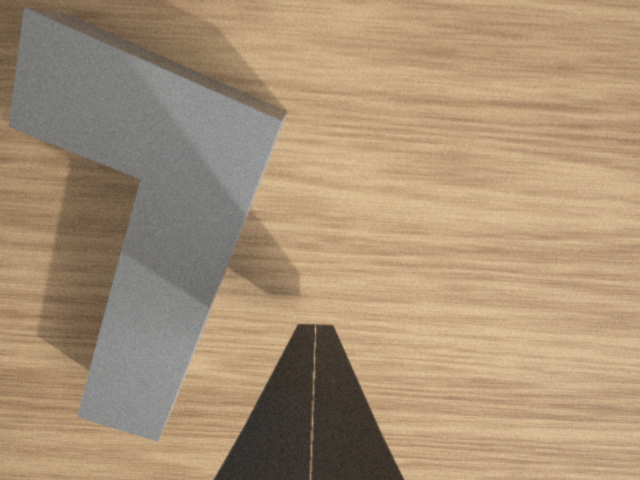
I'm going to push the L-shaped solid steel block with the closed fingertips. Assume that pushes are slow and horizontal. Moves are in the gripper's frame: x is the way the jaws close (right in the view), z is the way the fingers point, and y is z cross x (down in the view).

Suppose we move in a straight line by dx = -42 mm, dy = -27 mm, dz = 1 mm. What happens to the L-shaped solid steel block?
It slides along with almost no turn.
